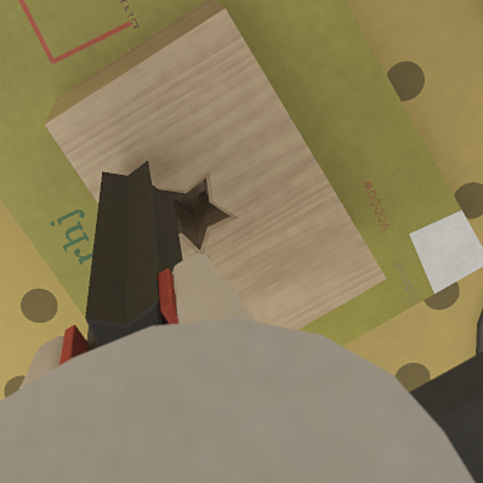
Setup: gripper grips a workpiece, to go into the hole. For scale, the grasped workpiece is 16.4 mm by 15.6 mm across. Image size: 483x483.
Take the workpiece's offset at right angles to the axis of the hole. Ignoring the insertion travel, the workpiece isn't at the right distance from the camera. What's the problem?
It's too close to the camera.

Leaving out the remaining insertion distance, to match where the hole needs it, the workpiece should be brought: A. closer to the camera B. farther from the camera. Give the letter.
B

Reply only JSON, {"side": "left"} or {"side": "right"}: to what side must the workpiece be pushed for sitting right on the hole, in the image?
{"side": "right"}

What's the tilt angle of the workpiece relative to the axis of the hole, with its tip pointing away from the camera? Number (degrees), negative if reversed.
0

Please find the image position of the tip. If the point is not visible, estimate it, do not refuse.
(133, 195)

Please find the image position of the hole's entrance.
(190, 215)

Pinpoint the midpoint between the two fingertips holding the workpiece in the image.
(134, 325)

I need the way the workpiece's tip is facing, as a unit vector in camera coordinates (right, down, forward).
[-0.01, -0.31, 0.95]

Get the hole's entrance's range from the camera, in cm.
22.6 cm

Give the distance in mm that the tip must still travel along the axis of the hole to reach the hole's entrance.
15 mm

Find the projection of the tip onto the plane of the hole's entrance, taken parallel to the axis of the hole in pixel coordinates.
(133, 178)

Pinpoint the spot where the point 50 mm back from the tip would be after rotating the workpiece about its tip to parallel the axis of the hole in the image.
(134, 275)
